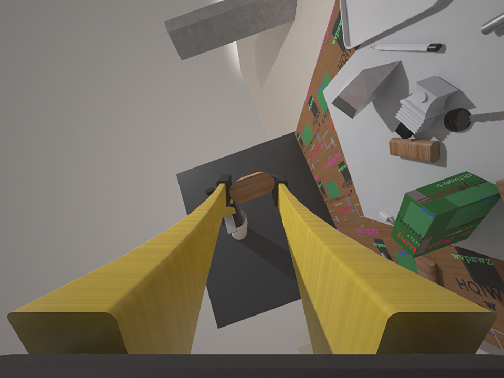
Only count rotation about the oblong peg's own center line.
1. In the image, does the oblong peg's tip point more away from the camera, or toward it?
away
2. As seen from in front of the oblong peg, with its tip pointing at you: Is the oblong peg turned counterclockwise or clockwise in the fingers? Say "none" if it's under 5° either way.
clockwise
